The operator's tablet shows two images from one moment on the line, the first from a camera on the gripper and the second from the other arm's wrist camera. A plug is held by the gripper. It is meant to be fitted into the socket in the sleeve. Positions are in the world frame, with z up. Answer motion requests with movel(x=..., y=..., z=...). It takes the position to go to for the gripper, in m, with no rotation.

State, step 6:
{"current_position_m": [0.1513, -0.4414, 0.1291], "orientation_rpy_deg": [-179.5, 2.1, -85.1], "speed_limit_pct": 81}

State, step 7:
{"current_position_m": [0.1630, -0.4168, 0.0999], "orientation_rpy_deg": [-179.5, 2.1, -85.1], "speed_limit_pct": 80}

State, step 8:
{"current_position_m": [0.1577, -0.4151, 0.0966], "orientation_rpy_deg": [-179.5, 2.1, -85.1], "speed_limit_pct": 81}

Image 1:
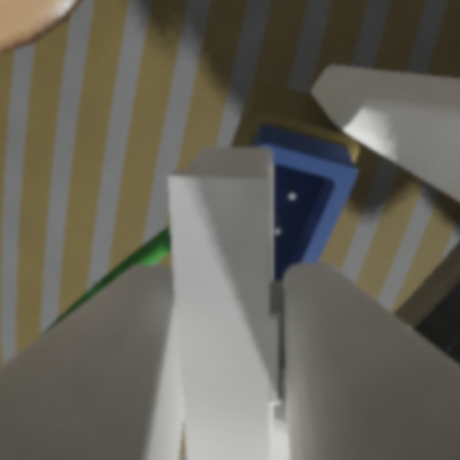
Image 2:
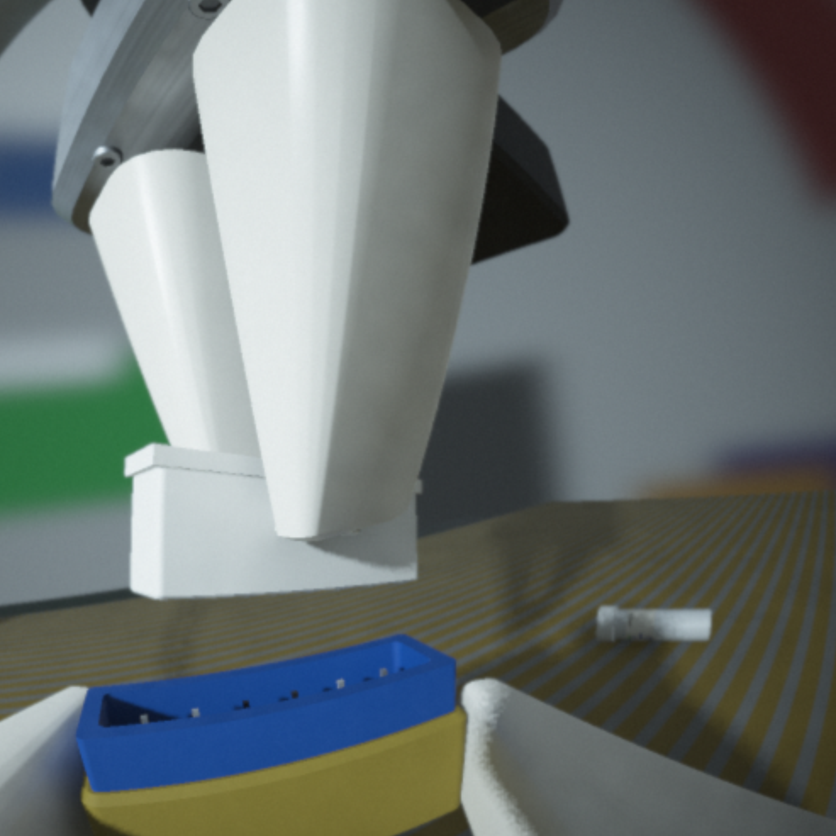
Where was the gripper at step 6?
[0.1513, -0.4414, 0.1291]

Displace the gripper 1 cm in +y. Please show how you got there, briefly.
Now at [0.1577, -0.4151, 0.0966]
Move by [0.0000, 0.0100, 0.0000]
x: 0.1577 + 0.0000 = 0.1577
y: -0.4151 + 0.0100 = -0.4051
z: 0.0966 + 0.0000 = 0.0966
Answer: movel(x=0.1577, y=-0.4051, z=0.0966)
